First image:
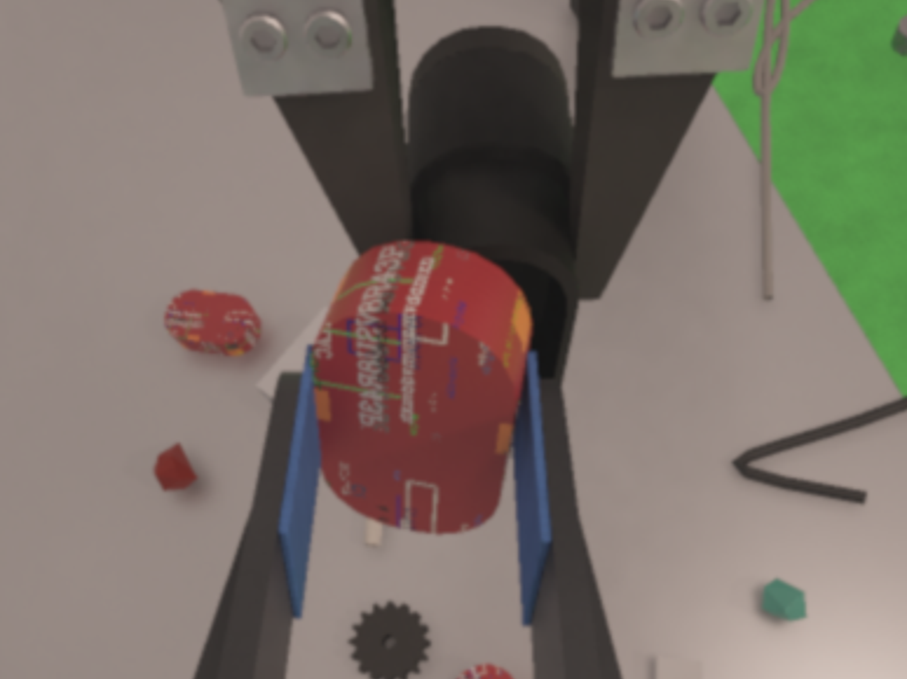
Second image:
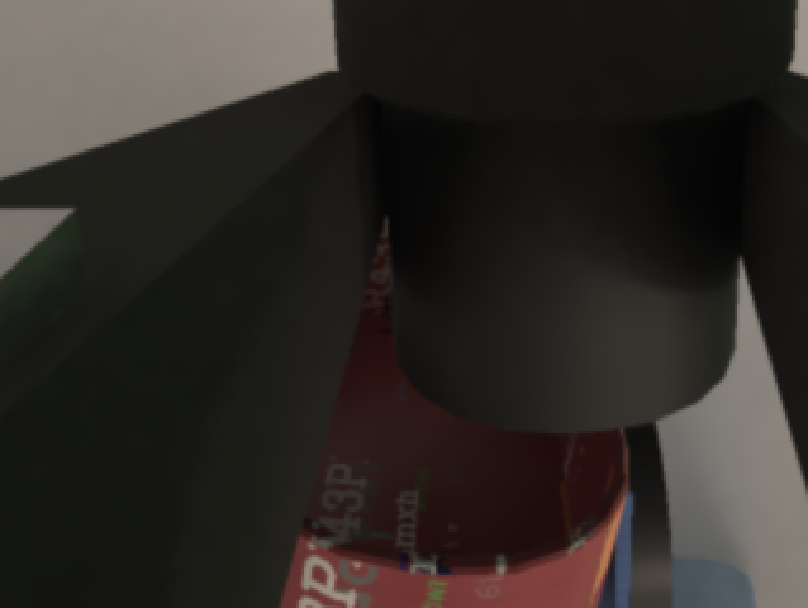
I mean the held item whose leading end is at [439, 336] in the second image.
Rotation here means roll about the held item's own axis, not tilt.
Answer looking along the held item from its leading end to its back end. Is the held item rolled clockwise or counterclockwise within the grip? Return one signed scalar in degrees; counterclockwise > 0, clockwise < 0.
0
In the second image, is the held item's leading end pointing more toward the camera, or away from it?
Toward
